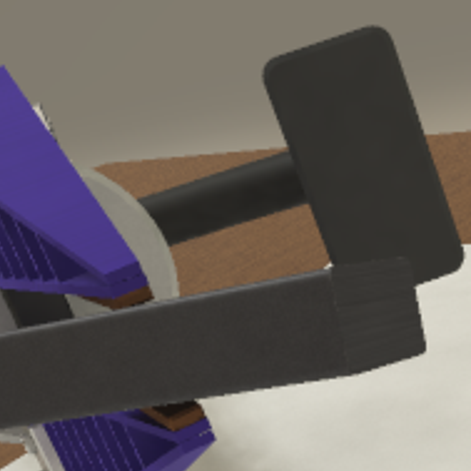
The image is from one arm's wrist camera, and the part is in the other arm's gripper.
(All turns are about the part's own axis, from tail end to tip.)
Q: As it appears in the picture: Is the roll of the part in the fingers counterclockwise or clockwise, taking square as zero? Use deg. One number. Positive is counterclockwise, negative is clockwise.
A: -15
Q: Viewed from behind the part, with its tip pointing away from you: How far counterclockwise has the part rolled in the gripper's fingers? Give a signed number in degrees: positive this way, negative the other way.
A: +15
